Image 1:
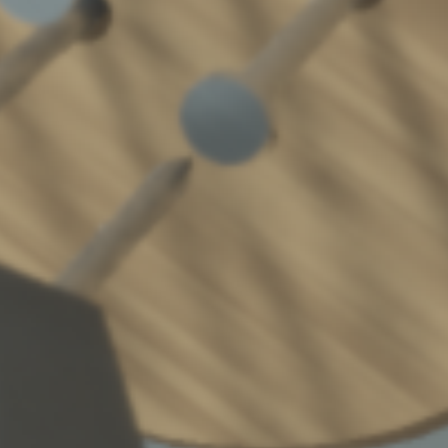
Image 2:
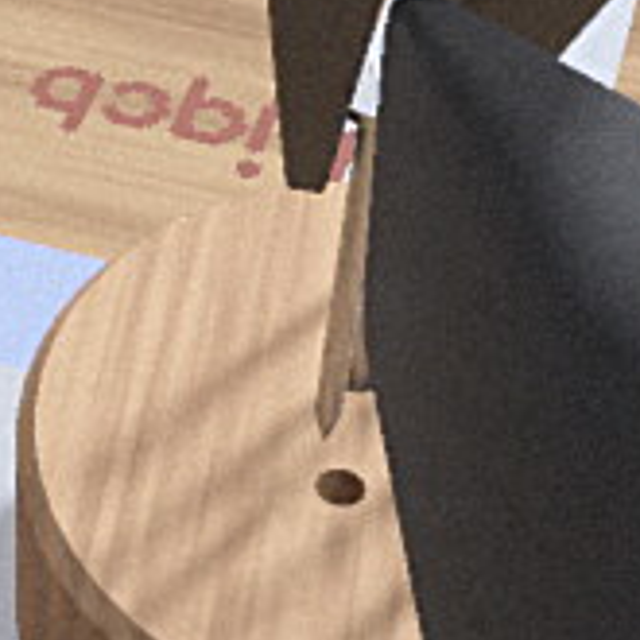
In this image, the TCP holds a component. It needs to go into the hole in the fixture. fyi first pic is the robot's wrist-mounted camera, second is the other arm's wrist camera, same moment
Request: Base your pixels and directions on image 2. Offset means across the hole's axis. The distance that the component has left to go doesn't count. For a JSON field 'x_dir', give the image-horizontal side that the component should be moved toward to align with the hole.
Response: right

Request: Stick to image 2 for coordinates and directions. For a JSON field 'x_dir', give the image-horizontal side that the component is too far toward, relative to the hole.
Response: left

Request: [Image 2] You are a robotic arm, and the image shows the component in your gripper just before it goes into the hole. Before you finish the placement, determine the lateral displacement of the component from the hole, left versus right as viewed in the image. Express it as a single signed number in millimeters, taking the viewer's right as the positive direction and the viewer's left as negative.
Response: -1.4 mm

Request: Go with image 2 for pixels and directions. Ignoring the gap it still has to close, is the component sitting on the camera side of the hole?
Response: No
